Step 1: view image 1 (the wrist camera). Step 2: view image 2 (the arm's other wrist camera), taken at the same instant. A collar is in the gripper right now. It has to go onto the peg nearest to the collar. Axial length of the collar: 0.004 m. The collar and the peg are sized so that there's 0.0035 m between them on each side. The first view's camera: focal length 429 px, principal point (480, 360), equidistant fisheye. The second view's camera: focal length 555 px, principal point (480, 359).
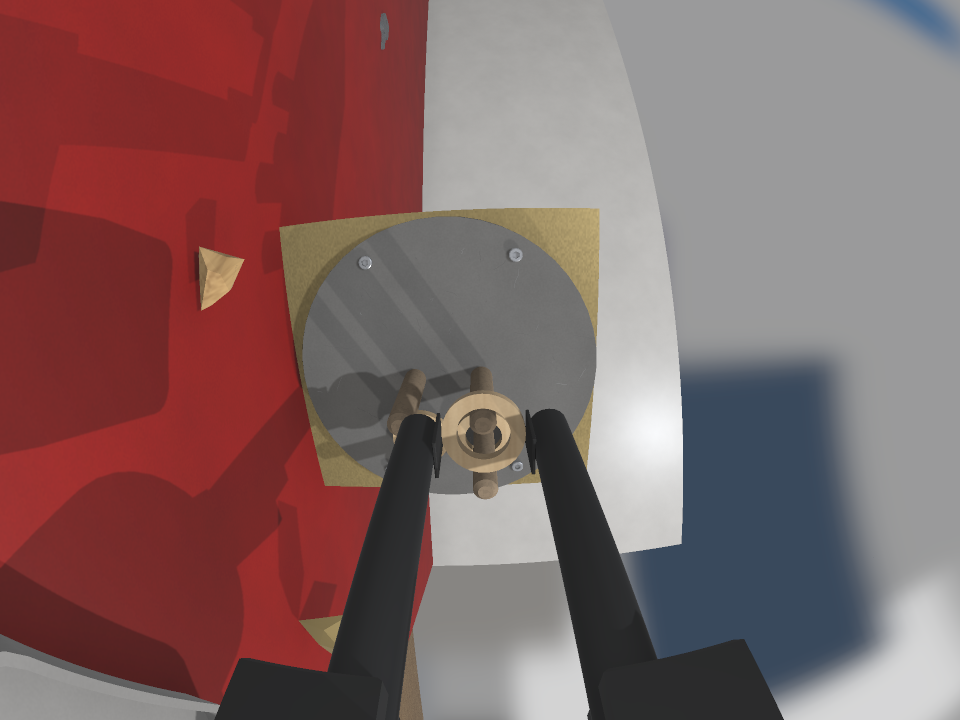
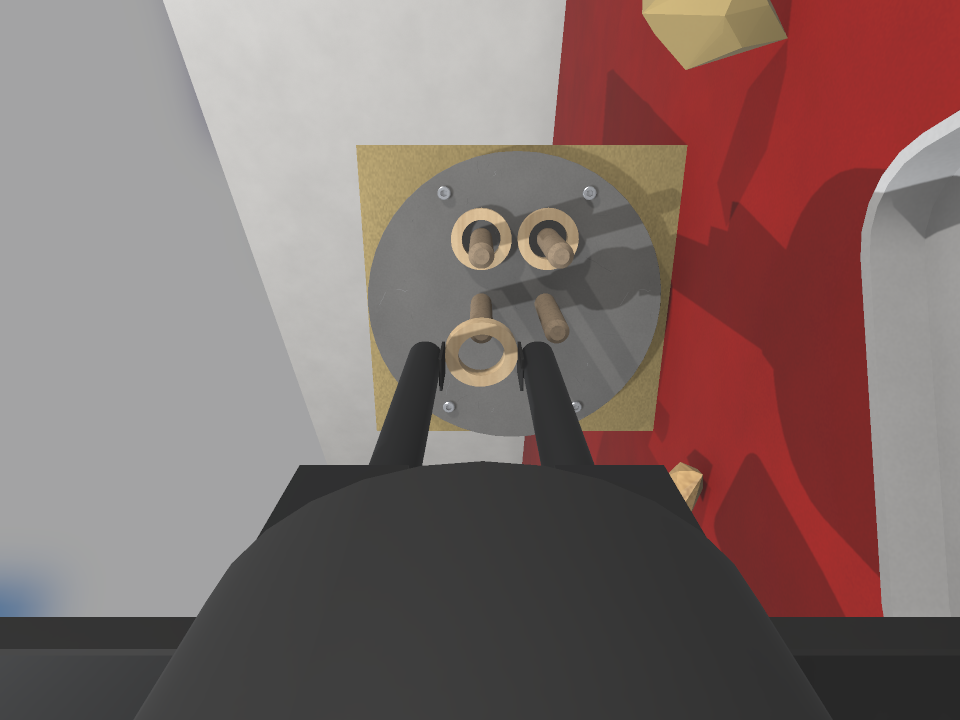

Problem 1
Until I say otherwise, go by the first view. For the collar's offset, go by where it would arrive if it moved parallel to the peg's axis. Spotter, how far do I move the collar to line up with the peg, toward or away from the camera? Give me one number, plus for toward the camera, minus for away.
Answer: -3.2 mm
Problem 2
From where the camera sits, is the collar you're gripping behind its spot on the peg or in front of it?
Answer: In front
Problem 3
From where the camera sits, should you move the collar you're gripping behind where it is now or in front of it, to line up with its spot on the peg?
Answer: Behind
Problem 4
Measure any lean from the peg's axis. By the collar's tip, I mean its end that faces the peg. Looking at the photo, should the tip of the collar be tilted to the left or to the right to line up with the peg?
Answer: To the left.
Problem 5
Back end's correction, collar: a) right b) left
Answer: a
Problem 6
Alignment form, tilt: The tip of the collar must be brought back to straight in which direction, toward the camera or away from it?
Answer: The tip must be brought back 9° toward the camera.
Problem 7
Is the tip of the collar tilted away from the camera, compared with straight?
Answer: Yes
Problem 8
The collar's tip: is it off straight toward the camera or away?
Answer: Away, by 9°.
